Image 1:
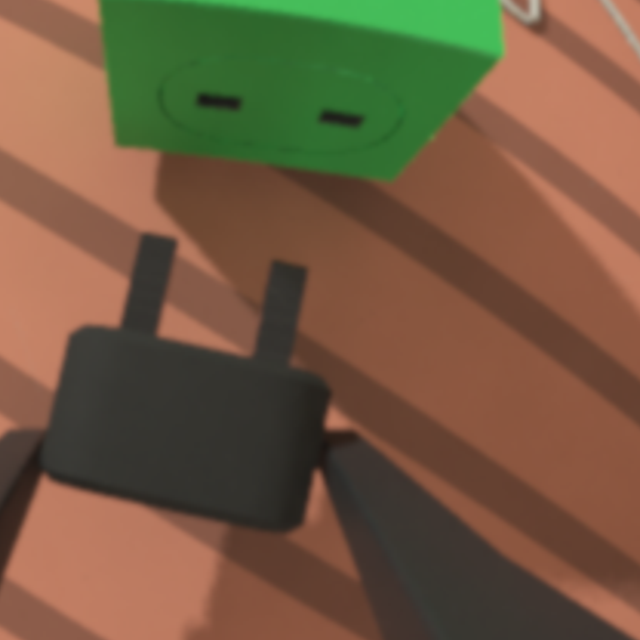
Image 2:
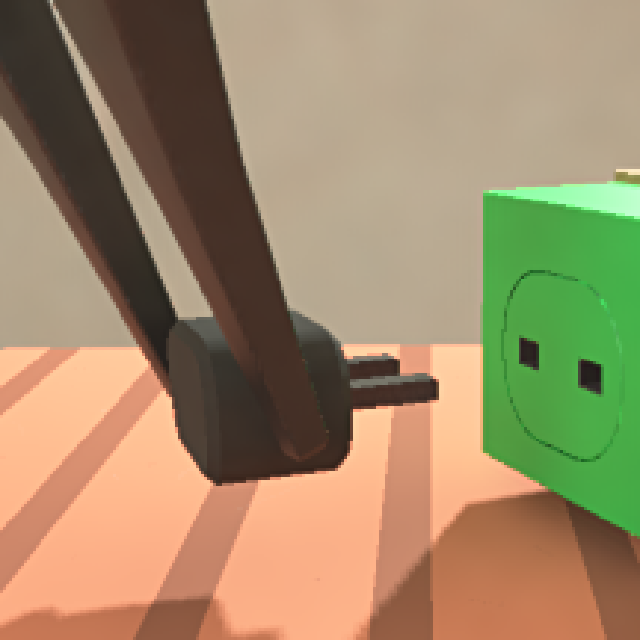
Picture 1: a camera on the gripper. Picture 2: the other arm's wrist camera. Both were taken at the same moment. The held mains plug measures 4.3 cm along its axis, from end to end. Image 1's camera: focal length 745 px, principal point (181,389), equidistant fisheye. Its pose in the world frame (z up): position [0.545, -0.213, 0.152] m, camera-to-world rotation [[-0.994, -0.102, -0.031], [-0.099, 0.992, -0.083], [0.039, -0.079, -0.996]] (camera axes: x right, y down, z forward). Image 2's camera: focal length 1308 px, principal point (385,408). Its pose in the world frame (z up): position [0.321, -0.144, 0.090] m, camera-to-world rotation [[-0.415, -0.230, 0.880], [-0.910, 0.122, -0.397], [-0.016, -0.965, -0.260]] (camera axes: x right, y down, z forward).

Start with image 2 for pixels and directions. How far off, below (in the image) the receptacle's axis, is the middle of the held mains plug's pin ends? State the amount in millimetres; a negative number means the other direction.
-1.4

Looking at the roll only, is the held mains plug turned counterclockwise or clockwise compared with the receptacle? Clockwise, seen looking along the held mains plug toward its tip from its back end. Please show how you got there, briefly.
Across its tip, its midline runs from (413,364) to (414,385)
Matched to the receptacle, that would run from (413,365) to (413,385)
So it's rolled about 2° counterclockwise
Answer: counterclockwise

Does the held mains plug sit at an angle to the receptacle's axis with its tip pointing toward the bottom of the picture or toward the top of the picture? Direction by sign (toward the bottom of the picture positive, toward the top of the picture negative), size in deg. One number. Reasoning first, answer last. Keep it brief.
Tip at (413,375)
30 mm back along its center line: (256,392)
If it were straight, that would be at (262,394)
The difference has a component of 2.7 px toward the top of the picture
At about 5.57 px/mm, that's 2.7 / 5.57 = 0.5 mm
Its back end leans asin(0.5 / 30) = 1° that way, so its tip points toward the bottom of the picture
Answer: 1

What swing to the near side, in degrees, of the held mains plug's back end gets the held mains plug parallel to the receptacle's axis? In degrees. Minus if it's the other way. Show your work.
If it were straight, the held mains plug would be seen about 65° from end-on
It's seen about 72° from end-on
Its back end leans 72 - 65 = 7° to the far side, so its tip points to the near side
Answer: 7

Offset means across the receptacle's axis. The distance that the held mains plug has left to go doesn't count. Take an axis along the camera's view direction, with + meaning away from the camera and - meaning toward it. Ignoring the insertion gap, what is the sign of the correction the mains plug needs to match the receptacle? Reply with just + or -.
-

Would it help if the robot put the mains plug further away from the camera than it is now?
No

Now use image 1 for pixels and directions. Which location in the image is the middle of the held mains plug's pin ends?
(225,250)

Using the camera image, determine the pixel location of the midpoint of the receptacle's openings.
(280,110)

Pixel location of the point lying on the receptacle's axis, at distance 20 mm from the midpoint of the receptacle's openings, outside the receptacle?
(273,215)

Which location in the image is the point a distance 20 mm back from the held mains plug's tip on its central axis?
(199,367)

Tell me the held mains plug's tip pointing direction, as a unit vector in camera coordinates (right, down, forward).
[0.22, -0.97, 0.07]

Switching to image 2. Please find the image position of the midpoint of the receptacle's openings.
(558,364)

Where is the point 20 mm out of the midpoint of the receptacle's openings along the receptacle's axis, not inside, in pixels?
(465,376)

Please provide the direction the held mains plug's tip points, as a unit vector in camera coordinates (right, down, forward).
[0.95, -0.11, 0.29]

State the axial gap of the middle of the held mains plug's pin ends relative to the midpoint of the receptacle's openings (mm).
26.9 mm

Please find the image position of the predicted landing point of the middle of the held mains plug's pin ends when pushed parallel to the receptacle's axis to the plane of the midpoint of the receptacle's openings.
(537,360)

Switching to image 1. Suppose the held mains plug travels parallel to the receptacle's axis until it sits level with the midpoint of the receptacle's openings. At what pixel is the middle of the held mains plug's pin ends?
(237,106)
